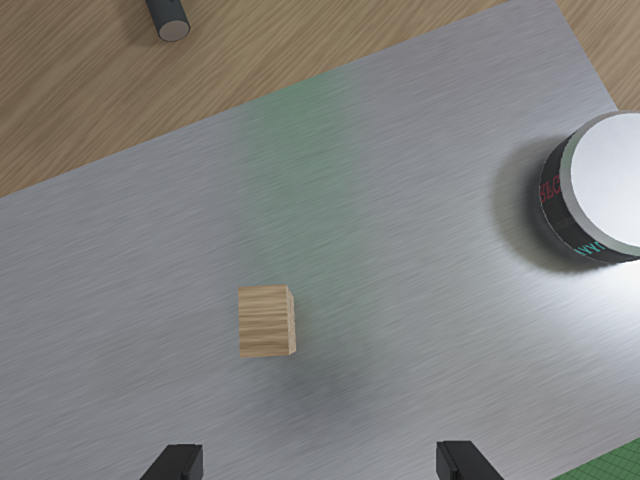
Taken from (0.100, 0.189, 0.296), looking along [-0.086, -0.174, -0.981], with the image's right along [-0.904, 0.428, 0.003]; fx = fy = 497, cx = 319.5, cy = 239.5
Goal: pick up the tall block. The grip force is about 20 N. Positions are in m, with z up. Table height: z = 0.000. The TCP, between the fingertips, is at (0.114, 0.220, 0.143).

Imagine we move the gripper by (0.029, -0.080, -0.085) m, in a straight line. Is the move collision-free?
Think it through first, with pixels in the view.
Path of the gripper's tip: (319, 458) to (192, 282)
Height above the table: 0.143 m to 0.058 m
After 0.103 m, a finger hits the tall block at (287, 308).
Answer: No.

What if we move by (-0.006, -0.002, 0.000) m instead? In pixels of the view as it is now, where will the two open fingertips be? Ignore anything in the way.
(221, 442) and (452, 439)

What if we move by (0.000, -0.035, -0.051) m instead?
(198, 345) and (365, 343)
